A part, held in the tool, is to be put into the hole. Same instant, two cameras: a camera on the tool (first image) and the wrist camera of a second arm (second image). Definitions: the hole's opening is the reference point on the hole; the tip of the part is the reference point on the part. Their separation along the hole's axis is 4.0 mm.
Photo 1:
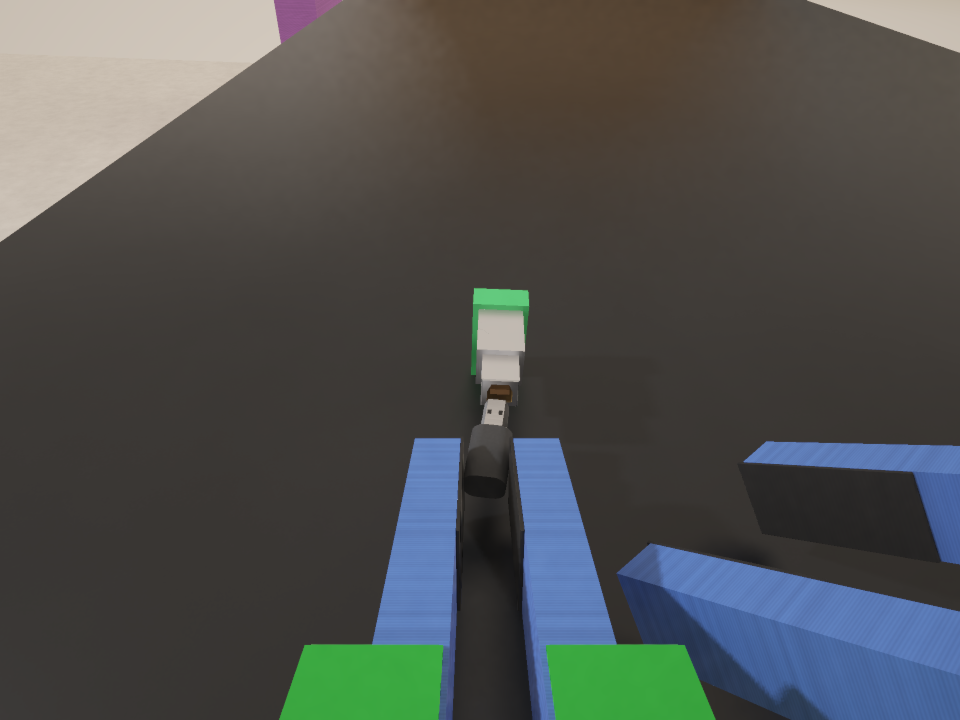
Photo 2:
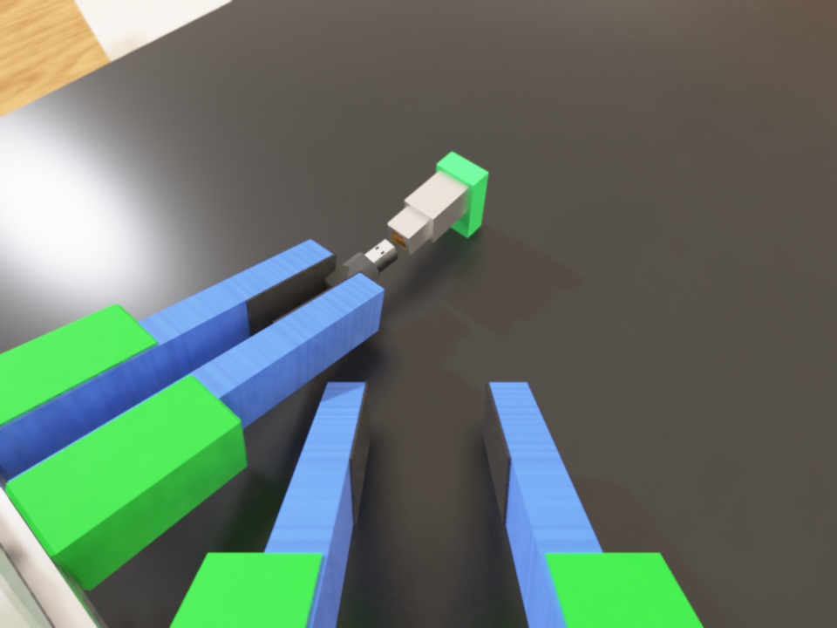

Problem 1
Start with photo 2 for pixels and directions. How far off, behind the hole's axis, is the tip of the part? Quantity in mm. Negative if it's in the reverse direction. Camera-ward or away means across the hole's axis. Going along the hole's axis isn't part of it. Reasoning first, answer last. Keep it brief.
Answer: Photo 2: tip at [391, 247], hole at [398, 239]
Photo 1: tip at [496, 406], hole at [499, 393]
Let g be the gap along the axis, d the offset away from photo 2's camera, and s the offset downward in photo 2
s ≈ 0.4 mm
In photo 2 it looks 4.6 mm out along the axis: 0.9 g + 0.44 d = 4.6
In photo 1 it looks -0.9 mm across the axis (right is positive): -0.56 d + 0.83 s = -0.9
Solving: g = 4.0 mm, d = 2.2 mm
So: 2.2

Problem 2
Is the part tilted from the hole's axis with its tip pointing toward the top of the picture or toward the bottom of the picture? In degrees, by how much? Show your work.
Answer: Tip at [391, 247]
10 mm back along its center line: [373, 261]
If it were straight, that would be at [375, 262]
The difference has a component of 1.5 px toward the top of the picture
At about 2.4 px/mm, that's 1.5 / 2.4 = 0.6 mm
Its tail end leans asin(0.6 / 10) = 3° that way, so its tip points toward the bottom of the picture
So: 3° down

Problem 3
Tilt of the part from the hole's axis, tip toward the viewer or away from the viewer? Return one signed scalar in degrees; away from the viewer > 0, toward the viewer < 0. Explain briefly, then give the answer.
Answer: If it were straight, the part would be seen about 65° from end-on
It's seen about 71° from end-on
Its tail end leans 71 - 65 = 6° away from the viewer, so its tip points toward the viewer
So: -6

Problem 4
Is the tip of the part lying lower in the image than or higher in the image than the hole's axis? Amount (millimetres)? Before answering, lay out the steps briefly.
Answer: Tip at [391, 247], hole at [398, 239]
Gap along the axis ≈ 4.0 mm
Pushed straight in, it lands at [397, 242]
Its miss has a component of 1.0 px toward the bottom of the picture
Scale that way ≈ 2.36 px/mm
Offset = 1.0 / 2.36 = 0.4 mm
So: 0.4 mm lower
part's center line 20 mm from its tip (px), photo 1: [489, 455]
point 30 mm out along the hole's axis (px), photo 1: [499, 464]
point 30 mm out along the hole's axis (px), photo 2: [348, 284]
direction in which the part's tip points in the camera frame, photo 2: [0.74, -0.62, 0.28]
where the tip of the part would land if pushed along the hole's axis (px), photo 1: [497, 398]

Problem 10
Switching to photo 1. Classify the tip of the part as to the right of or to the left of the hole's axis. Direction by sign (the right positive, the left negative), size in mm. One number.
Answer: -0.9

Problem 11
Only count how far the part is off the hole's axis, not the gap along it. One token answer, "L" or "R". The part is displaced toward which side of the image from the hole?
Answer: L
